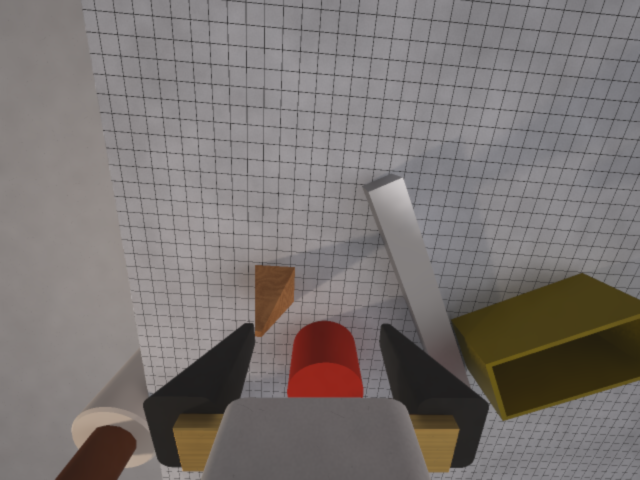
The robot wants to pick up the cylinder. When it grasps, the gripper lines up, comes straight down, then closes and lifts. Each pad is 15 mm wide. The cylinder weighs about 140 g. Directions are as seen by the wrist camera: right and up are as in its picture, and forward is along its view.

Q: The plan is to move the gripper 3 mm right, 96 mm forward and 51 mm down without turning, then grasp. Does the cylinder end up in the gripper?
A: Yes

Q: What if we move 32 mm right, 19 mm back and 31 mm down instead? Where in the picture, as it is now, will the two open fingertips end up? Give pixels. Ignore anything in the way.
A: (309, 410) and (452, 410)

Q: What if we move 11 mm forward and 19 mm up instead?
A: (259, 295) and (375, 296)

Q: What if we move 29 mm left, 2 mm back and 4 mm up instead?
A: (201, 327) and (328, 328)

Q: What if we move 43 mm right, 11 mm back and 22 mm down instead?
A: (332, 382) and (467, 383)
